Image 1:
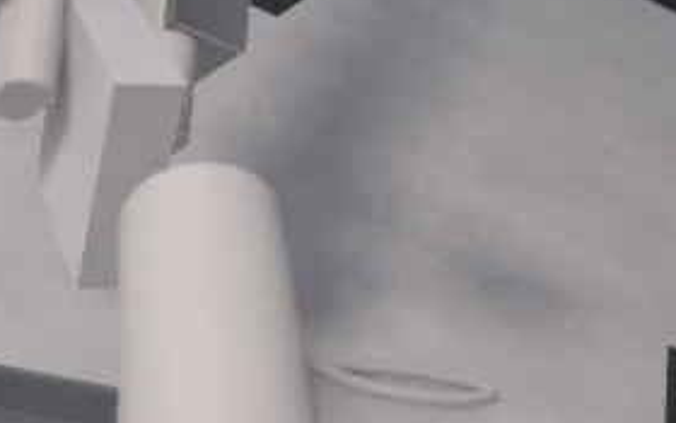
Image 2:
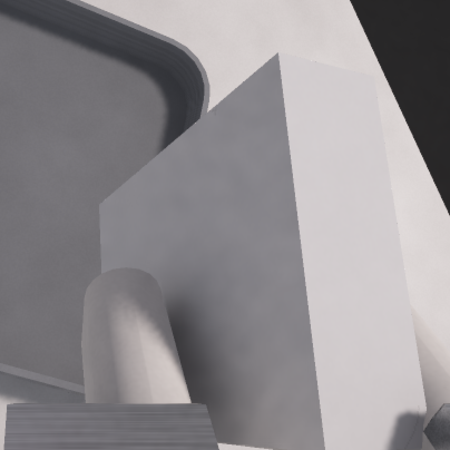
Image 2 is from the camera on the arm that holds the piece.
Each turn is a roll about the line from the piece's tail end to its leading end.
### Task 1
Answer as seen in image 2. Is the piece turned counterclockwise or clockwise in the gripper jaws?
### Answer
Clockwise
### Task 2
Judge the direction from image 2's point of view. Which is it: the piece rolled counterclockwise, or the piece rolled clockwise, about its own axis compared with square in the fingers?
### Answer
Clockwise
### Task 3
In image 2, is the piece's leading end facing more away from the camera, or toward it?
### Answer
Away
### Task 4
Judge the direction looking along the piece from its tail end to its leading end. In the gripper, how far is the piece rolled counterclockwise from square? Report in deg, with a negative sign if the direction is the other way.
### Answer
-18.8
